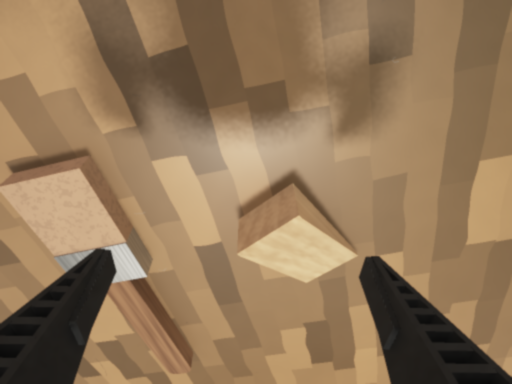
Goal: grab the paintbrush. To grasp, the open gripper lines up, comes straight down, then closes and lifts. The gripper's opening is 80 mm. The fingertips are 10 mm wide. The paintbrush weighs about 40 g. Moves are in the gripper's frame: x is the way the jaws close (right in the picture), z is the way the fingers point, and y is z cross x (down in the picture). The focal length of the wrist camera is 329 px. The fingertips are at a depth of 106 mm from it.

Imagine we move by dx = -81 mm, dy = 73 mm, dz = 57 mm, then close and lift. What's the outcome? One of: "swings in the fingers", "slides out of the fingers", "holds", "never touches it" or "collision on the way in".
holds

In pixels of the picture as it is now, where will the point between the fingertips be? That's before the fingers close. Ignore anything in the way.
(100, 273)

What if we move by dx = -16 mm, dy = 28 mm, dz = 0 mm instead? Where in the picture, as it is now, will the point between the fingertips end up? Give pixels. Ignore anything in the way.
(193, 314)

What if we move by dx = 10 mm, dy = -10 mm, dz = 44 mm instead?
(266, 168)
